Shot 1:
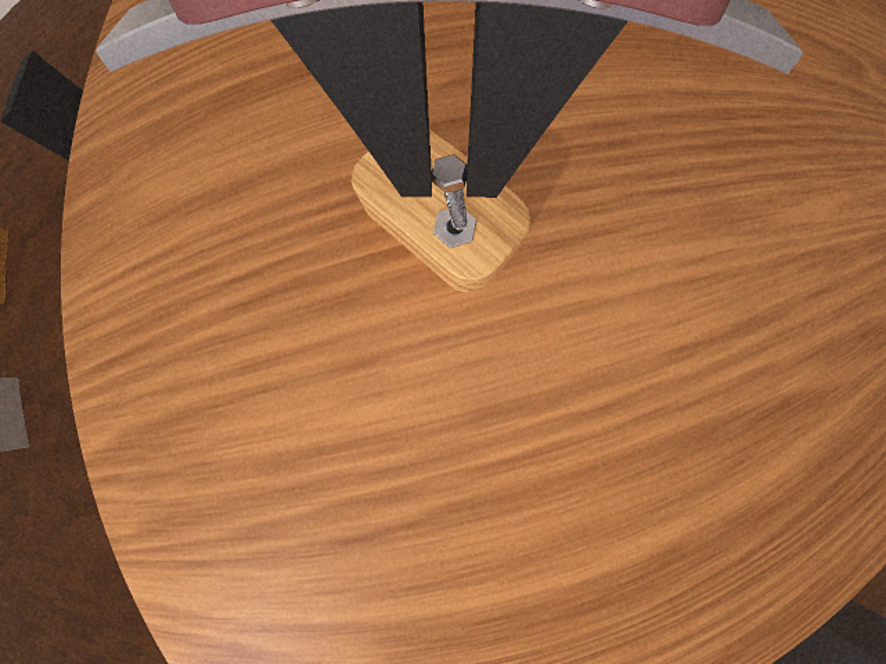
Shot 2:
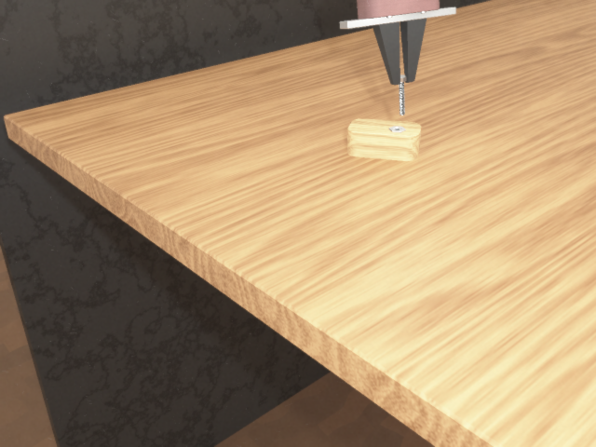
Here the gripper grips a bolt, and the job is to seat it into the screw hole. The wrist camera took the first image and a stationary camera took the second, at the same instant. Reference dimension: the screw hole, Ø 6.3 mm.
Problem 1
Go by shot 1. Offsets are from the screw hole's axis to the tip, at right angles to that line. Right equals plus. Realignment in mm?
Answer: -1.6 mm

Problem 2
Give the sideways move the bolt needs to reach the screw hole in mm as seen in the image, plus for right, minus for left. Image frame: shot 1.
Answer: -1.6 mm

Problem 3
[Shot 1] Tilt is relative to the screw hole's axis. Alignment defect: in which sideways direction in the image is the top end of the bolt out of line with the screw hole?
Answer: Left

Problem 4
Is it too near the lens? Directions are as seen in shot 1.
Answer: Yes

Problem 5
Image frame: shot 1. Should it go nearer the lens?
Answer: No
